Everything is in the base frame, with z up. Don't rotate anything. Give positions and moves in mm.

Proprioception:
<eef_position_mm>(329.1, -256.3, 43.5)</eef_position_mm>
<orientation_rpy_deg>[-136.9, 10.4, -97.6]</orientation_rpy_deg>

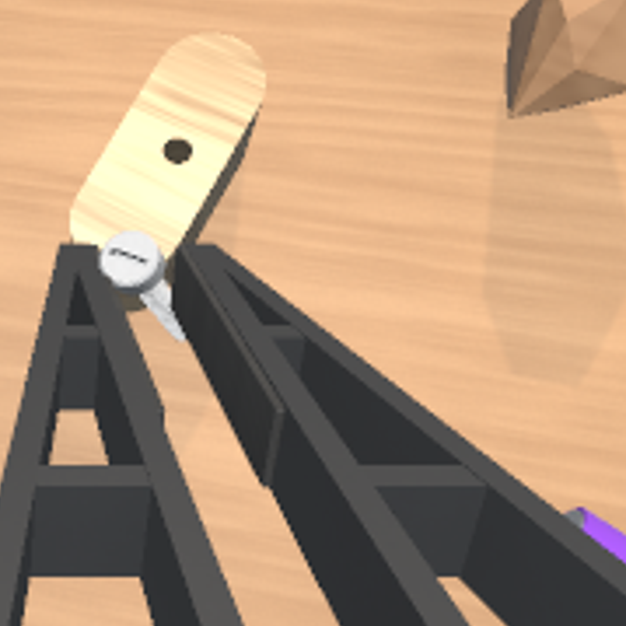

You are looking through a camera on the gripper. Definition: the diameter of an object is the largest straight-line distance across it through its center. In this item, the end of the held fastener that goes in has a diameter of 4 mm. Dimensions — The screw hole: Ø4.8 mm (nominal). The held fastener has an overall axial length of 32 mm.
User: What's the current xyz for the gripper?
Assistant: (329.1, -256.3, 43.5)
